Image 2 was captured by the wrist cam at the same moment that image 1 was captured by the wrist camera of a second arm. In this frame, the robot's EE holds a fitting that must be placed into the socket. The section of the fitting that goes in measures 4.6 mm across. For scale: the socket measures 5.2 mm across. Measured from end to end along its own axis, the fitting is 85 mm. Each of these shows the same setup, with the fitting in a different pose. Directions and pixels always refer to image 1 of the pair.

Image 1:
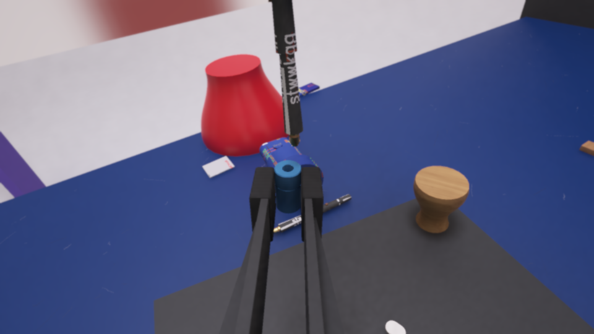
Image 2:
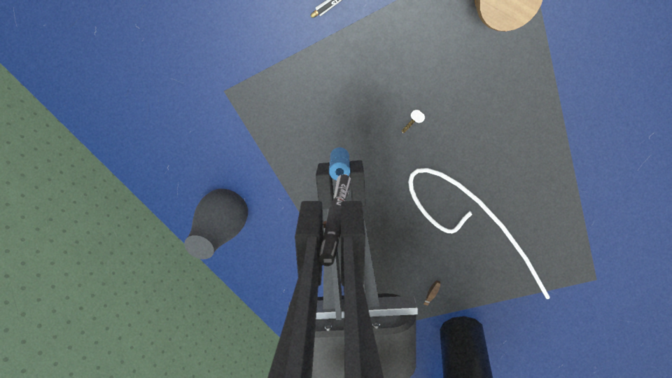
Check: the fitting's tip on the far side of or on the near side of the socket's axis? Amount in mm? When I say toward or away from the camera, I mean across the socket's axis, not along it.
far side, 2.2 mm
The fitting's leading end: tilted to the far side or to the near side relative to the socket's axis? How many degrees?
near side, 7 degrees
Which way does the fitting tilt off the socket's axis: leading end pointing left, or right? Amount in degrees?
right, 4 degrees
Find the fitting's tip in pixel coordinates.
(295, 145)
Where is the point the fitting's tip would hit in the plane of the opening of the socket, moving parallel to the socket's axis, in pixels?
(295, 164)

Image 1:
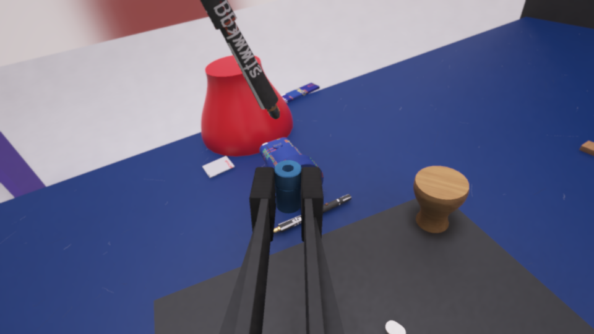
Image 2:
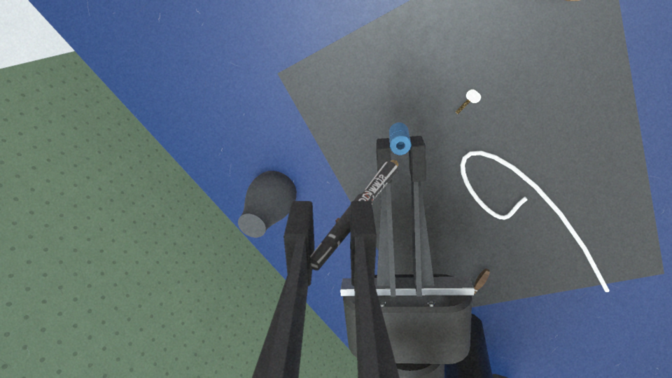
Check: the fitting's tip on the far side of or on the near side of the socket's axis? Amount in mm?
far side, 1.8 mm
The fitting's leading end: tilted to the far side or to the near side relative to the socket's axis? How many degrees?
0 degrees
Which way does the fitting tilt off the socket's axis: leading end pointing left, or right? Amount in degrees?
right, 23 degrees
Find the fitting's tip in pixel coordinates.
(277, 117)
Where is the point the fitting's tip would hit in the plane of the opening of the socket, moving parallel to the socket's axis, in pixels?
(279, 165)

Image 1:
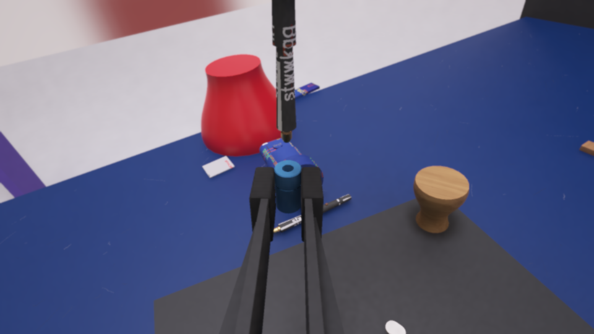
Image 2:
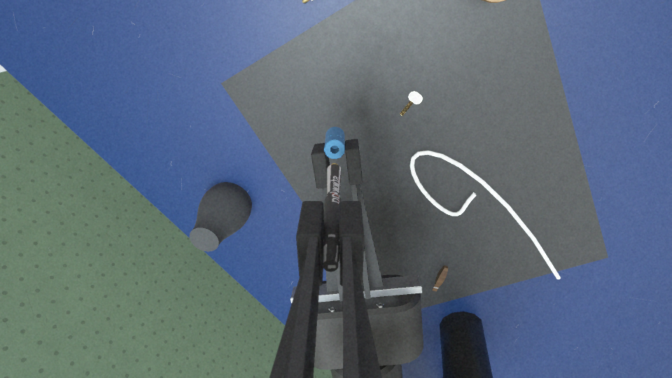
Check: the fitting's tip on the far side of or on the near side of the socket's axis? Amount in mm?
near side, 2.5 mm
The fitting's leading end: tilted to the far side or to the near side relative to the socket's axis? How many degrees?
0 degrees
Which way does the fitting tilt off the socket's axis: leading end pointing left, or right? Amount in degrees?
0 degrees
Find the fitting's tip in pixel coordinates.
(286, 141)
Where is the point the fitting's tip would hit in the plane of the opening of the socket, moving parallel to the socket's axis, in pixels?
(287, 171)

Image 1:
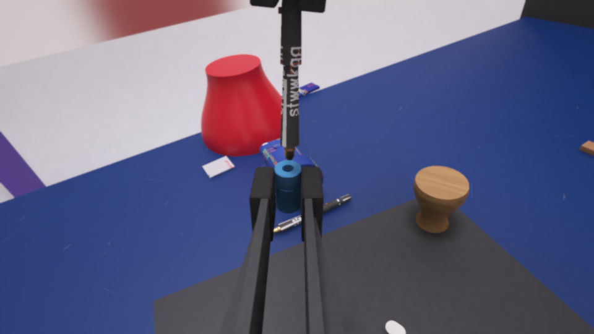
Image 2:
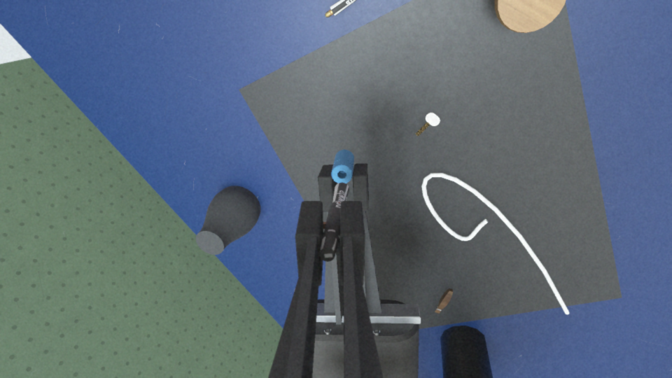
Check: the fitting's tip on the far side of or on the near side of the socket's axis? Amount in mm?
near side, 3.3 mm
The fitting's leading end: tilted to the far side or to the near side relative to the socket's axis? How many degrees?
near side, 12 degrees
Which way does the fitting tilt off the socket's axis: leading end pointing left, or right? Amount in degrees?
left, 2 degrees
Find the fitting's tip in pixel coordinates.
(289, 159)
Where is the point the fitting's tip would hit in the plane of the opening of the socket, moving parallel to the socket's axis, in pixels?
(289, 172)

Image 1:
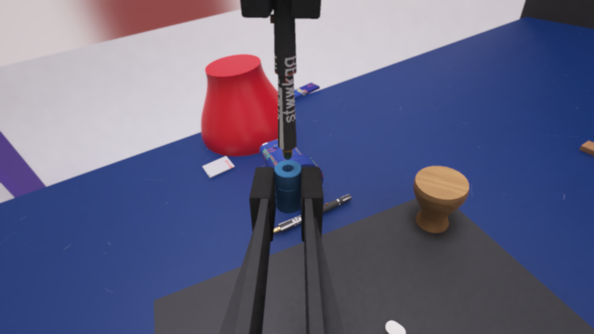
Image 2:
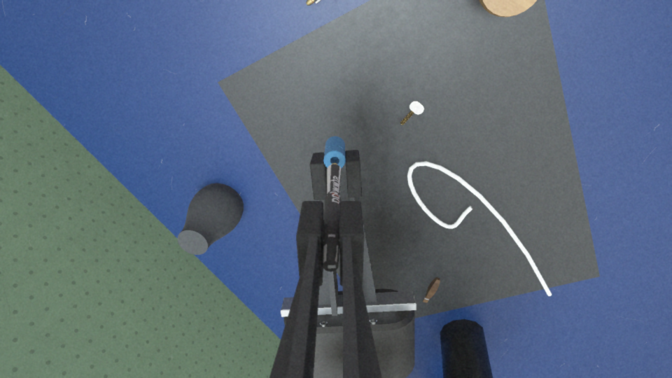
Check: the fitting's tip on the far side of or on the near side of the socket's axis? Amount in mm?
0.0 mm
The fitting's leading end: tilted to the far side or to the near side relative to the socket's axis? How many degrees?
0 degrees
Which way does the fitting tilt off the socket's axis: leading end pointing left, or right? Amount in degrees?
0 degrees
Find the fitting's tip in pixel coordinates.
(287, 158)
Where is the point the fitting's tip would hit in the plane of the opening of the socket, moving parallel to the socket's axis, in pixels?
(287, 168)

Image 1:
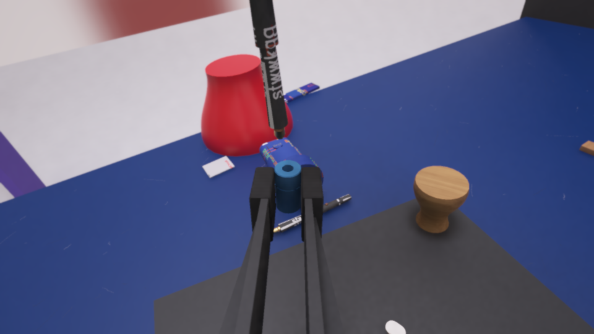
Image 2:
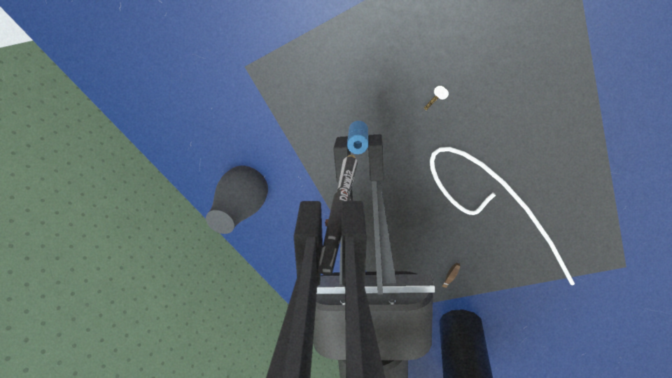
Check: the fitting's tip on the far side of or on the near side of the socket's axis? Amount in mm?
far side, 0.7 mm
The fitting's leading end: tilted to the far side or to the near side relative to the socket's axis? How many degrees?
far side, 2 degrees
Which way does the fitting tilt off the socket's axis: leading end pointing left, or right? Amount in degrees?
right, 5 degrees
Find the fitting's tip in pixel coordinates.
(280, 137)
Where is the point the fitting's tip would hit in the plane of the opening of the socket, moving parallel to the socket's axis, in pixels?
(281, 167)
